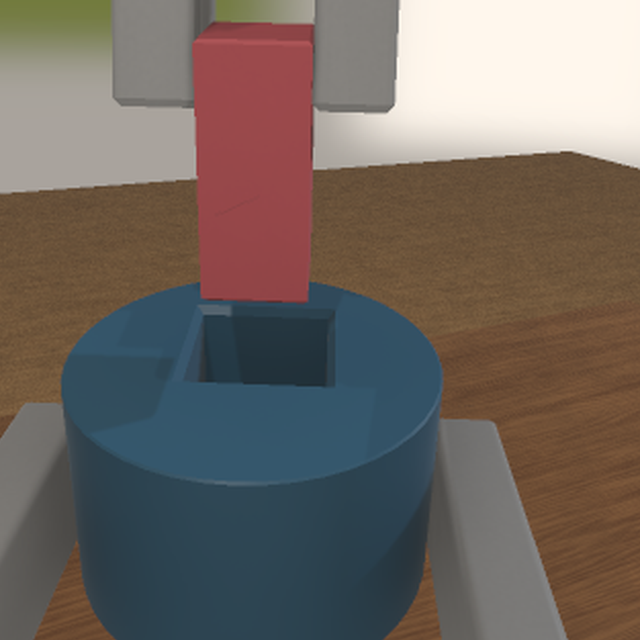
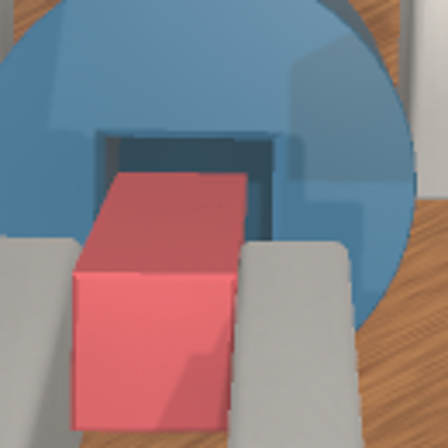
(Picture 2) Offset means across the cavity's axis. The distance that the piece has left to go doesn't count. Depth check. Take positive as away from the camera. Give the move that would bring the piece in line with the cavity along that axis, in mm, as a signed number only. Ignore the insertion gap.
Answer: +2.2
